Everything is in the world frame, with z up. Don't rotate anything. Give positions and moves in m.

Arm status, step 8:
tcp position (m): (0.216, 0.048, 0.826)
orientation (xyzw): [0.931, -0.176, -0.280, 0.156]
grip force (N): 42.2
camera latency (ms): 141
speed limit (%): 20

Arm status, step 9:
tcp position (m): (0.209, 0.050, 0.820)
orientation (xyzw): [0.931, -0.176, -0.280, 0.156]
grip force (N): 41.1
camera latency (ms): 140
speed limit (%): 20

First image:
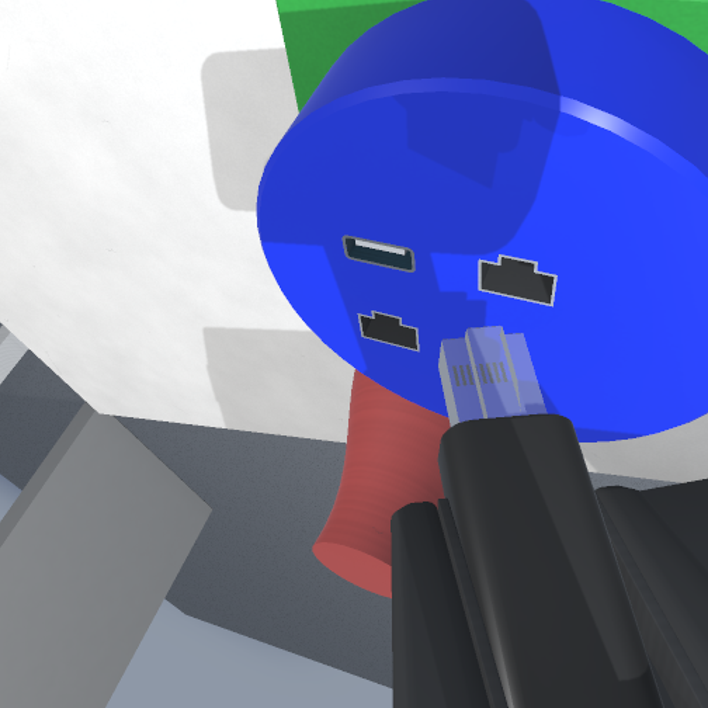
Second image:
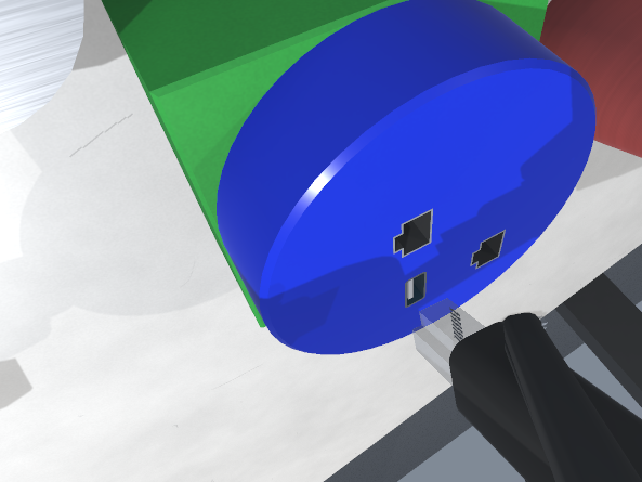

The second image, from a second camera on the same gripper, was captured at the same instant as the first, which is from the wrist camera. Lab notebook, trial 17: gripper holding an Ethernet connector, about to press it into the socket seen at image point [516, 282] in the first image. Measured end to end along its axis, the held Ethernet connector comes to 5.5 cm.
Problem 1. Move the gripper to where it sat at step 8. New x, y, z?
(0.216, 0.048, 0.826)
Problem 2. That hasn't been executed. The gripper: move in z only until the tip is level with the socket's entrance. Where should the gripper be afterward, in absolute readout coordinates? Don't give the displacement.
(0.209, 0.050, 0.799)
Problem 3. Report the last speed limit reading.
20%
